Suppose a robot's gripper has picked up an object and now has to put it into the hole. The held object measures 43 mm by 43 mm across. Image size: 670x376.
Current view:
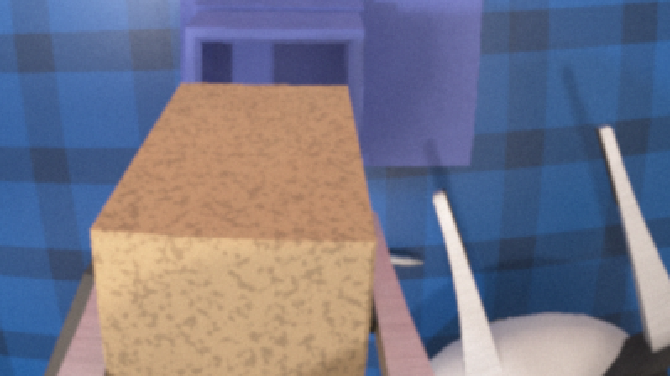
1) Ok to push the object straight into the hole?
Yes. It's lined up and straight, so guide it straight in.
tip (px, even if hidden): (263, 160)
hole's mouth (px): (273, 115)
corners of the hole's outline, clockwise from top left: (200, 43), (349, 45), (343, 182), (202, 179)
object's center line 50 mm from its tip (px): (248, 253)
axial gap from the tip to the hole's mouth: 40.5 mm
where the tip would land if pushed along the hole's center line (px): (271, 112)
